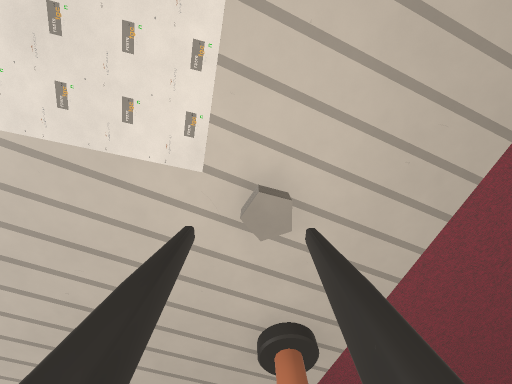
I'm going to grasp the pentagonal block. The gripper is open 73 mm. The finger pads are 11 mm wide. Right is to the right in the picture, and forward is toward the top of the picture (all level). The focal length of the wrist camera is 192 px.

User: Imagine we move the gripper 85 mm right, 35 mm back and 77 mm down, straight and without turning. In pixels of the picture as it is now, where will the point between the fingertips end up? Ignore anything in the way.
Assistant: [328, 223]

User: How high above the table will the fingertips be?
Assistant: 14 mm

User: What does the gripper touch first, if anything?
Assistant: The pentagonal block

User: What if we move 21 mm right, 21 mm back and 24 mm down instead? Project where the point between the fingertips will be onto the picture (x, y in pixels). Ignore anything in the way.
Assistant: [276, 240]

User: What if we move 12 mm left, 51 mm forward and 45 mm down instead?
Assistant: [235, 147]
